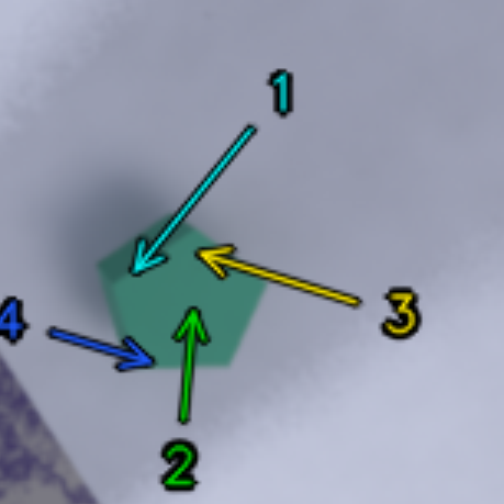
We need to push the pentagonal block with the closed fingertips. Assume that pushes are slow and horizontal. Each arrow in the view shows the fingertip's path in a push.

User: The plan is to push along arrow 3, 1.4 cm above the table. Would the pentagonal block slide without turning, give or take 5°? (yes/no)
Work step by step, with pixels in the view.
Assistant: The push goes from (356, 302) to (201, 254).
In the view, it goes mostly left.
The center of mass is at (176, 295). Projected to the push's height, it's at (180, 299).
The push's line passes above the center of mass.
Pushing left, above the center of mass, turns it counterclockwise.
Answer: no
